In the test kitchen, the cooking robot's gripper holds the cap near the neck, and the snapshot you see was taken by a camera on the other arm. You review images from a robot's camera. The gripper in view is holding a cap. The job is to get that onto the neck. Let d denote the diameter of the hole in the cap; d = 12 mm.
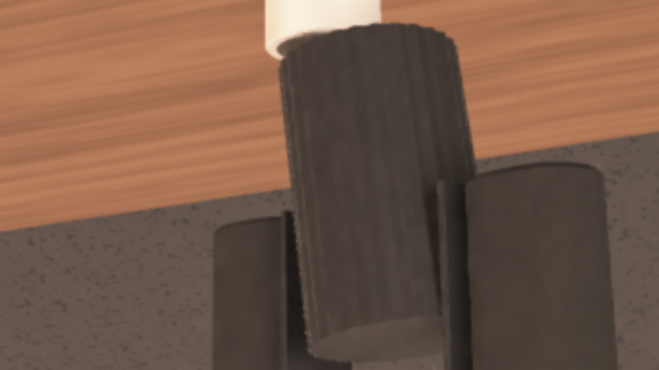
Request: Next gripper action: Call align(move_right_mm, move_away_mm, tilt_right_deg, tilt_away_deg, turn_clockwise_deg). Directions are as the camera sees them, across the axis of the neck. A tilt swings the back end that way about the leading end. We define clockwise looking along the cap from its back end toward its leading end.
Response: align(-4.3, 0.2, -6, 6, 0)
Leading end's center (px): [367, 61]
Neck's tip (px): [323, 49]
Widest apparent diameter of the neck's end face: 115 px
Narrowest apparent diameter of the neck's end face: 36 px
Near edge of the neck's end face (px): [322, 30]
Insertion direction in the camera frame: [0.00, -0.96, 0.29]
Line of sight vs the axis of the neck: 72°
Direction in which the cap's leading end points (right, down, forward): [-0.10, -0.91, 0.39]
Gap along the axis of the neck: 1.4 mm
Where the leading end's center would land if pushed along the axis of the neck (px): [367, 47]
